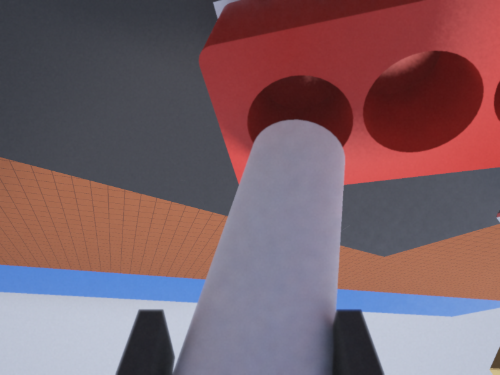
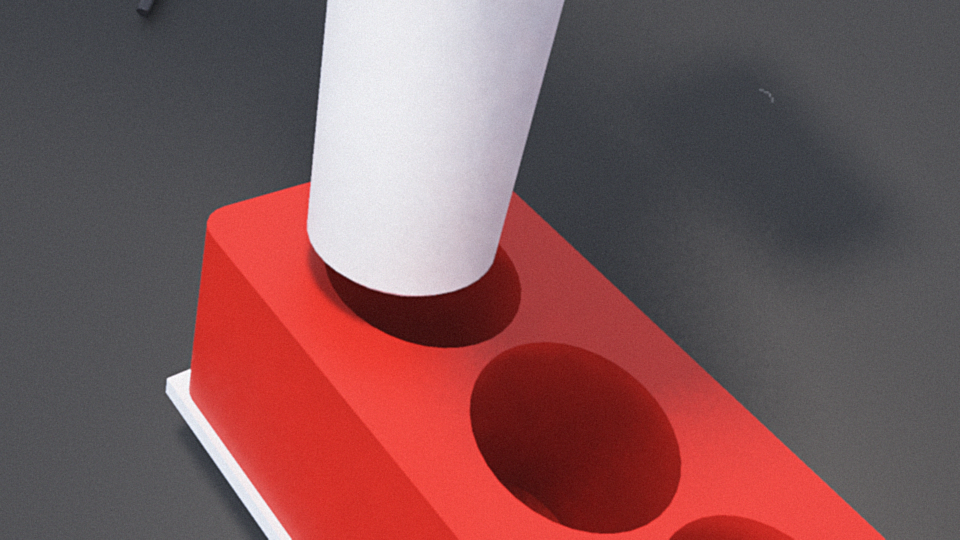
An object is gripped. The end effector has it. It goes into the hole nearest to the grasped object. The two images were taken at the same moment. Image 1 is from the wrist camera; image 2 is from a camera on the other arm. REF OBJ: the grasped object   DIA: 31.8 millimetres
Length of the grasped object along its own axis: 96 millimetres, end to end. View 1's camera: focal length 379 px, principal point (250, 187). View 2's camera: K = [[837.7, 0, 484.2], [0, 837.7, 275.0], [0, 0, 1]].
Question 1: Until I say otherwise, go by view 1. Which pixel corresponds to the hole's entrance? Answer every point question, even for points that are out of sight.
(299, 125)
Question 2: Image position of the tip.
(298, 155)
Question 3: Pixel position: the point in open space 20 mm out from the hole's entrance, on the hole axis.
(299, 159)
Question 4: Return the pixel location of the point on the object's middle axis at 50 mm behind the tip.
(273, 277)
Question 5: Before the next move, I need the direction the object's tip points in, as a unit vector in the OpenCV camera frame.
[0.22, -0.67, 0.71]
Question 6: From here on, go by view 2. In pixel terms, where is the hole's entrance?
(425, 269)
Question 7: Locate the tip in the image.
(401, 241)
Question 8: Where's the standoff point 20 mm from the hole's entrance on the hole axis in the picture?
(456, 185)
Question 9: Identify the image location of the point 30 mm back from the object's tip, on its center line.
(430, 82)
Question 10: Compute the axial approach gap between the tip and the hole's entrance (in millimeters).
8 mm
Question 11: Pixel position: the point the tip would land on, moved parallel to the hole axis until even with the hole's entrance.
(390, 275)
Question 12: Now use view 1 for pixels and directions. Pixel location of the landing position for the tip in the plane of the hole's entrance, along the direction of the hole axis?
(298, 142)
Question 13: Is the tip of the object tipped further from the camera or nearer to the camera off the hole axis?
Nearer
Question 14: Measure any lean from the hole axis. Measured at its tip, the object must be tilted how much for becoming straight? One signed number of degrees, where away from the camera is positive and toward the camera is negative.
+2°
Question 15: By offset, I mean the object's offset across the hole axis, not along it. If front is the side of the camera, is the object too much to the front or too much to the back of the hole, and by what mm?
Too much to the back, 7 mm.
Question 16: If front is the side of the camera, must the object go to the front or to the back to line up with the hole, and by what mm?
To the front, 7 mm.
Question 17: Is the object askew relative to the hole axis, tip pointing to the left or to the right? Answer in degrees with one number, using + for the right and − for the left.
7
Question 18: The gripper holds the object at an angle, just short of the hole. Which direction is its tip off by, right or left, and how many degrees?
Right, 7 degrees
